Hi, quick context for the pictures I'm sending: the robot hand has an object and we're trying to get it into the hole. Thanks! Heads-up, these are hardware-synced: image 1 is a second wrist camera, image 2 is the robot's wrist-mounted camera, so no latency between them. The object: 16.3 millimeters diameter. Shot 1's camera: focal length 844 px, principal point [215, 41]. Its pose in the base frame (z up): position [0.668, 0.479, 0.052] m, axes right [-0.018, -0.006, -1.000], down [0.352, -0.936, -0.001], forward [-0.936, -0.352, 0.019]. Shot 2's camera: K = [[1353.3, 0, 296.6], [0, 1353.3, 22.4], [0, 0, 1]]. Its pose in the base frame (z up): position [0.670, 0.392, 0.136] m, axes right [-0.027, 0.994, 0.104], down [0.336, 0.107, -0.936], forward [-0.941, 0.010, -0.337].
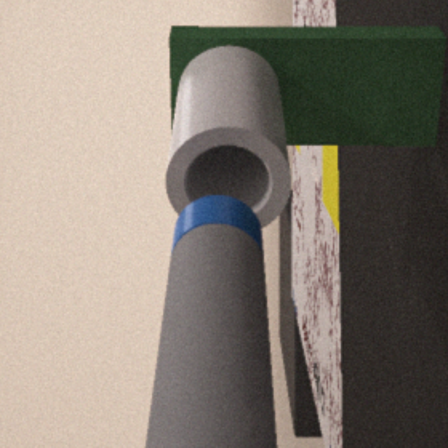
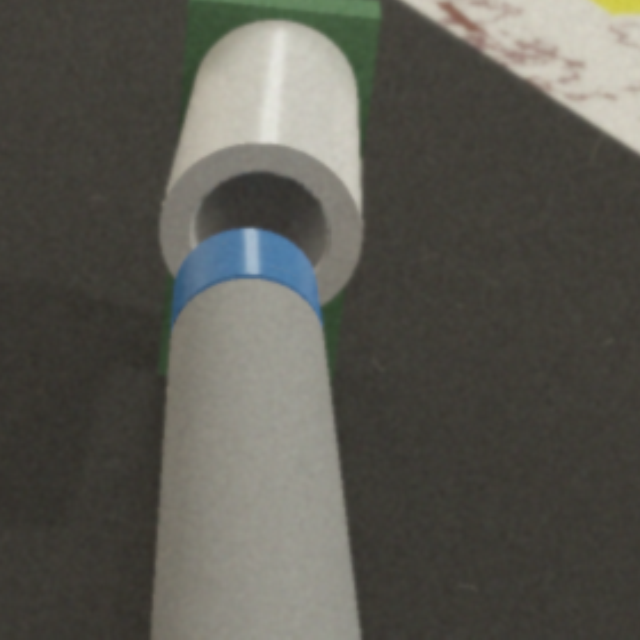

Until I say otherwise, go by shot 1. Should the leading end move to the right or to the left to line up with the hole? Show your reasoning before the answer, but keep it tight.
Leading end at [218, 232], hole at [228, 183]
Gap along the axis ≈ 16.0 mm
Pushed straight in, it lands at [219, 188]
Its miss has a component of 8.8 px to the left
Scale that way ≈ 4.94 px/mm
Offset = 8.8 / 4.94 = 1.8 mm
=> Right
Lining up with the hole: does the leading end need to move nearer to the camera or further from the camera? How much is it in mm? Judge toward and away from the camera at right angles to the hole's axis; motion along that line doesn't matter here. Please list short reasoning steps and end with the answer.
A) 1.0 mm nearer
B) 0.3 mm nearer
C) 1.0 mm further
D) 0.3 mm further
Shot 1: leading end at [218, 232], hole at [228, 183]
Shot 2: leading end at [245, 287], hole at [260, 234]
Let g be the gap along the axis, d the offset away from shot 1's camera, and s the offset to the right in shot 1
s ≈ -1.8 mm
In shot 1 it looks 9.0 mm out along the axis: 0.5 g + 0.86 d + 0.01 s = 9.0
In shot 2 it looks -1.0 mm across the axis (right is positive): -1.0 d - 0.02 s = -1.0
Solving: g = 16.3 mm, d = 1.0 mm
=> A
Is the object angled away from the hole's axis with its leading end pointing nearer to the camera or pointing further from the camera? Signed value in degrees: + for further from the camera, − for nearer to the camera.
4
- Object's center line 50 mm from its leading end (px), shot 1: [212, 426]
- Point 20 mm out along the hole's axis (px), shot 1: [227, 240]
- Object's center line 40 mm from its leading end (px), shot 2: [252, 531]
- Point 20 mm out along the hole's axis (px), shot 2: [251, 321]
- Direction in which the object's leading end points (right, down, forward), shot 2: [-0.05, -0.34, 0.94]
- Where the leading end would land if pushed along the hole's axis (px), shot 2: [253, 221]
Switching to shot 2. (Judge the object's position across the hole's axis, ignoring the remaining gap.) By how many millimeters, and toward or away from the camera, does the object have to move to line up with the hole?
1.8 mm away from the camera.
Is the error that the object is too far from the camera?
No
